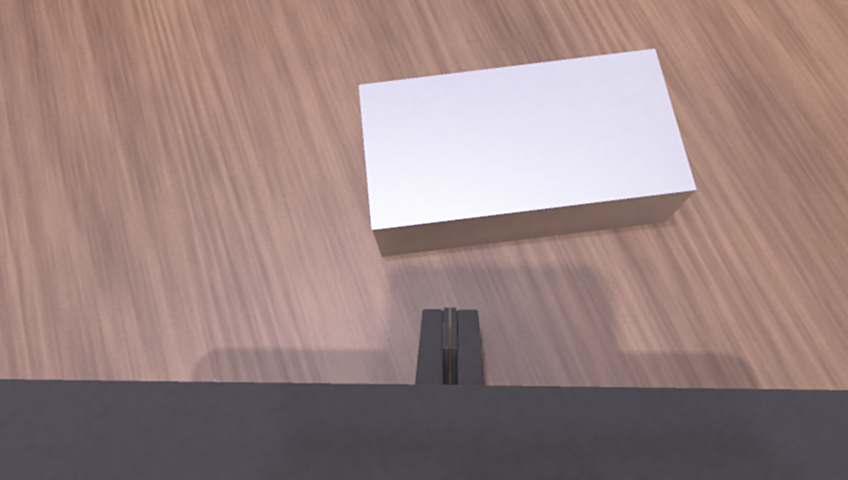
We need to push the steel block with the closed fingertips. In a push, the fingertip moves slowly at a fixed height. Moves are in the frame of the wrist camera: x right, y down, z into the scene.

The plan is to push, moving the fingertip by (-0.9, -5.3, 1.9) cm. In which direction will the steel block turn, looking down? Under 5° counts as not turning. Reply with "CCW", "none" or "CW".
CW

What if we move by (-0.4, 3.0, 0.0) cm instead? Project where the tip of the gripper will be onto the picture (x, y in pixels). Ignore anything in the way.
(430, 463)

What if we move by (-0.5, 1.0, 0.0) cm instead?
(426, 377)

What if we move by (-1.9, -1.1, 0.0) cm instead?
(365, 281)
